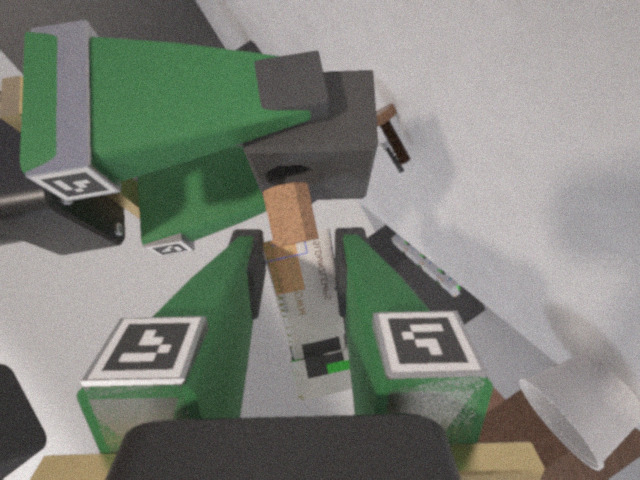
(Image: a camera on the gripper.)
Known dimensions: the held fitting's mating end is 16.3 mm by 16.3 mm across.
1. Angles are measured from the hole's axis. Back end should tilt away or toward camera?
toward
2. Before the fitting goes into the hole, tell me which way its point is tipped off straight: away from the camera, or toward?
Toward
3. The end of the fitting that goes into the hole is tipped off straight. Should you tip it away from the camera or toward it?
away
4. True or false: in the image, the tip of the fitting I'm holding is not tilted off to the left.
False
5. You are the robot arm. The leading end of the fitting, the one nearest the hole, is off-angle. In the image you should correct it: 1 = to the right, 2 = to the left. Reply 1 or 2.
1
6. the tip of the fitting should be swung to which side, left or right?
right
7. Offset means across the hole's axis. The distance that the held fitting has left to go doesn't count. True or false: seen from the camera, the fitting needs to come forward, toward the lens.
True
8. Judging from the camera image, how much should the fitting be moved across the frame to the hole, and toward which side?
2.5 mm toward the right
